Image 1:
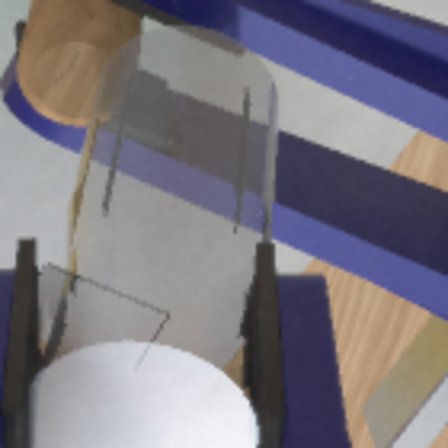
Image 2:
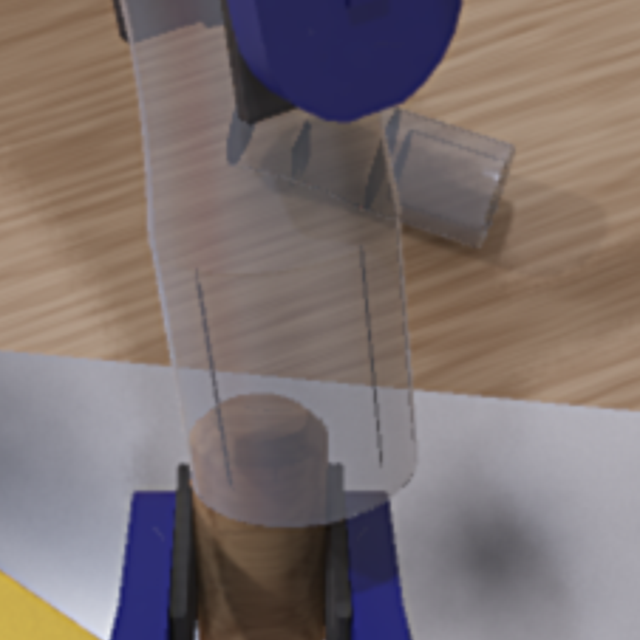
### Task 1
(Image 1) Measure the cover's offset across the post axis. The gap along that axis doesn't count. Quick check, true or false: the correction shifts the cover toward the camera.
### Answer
True
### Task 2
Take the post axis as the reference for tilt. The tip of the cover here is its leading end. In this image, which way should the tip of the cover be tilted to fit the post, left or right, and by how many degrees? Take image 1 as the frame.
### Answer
Left, 3.0 degrees
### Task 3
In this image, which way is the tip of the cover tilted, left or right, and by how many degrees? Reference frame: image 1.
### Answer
Right, 3.0 degrees
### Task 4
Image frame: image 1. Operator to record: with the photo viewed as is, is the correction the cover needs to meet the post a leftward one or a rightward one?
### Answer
Leftward
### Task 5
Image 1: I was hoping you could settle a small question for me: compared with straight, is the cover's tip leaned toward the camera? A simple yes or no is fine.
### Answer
Yes
